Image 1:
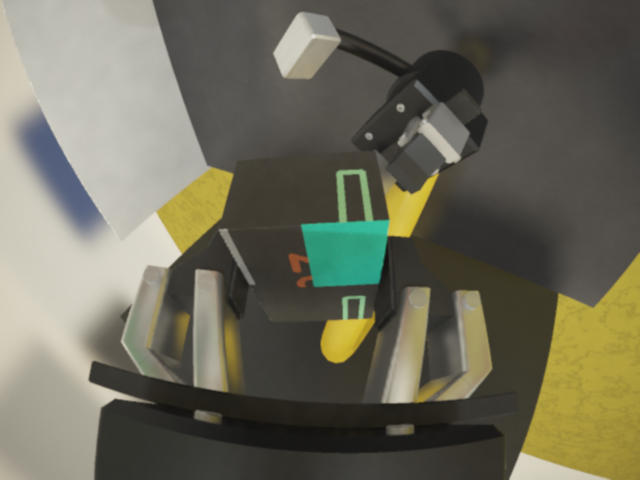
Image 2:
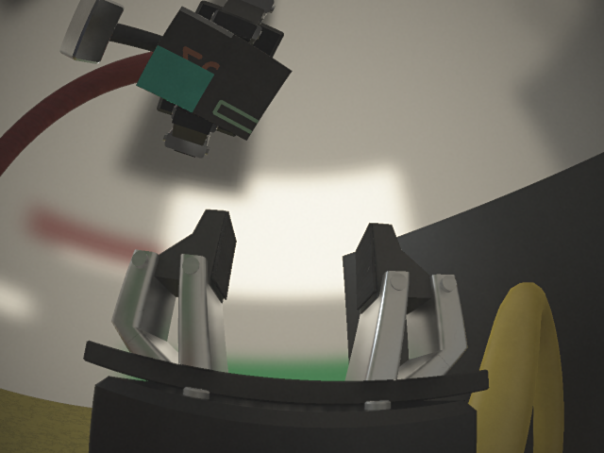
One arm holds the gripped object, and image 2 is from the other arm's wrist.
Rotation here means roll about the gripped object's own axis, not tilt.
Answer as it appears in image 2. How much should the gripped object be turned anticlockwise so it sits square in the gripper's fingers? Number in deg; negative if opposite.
+9
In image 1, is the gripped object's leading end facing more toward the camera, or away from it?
away
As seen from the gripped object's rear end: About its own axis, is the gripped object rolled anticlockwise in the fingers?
yes
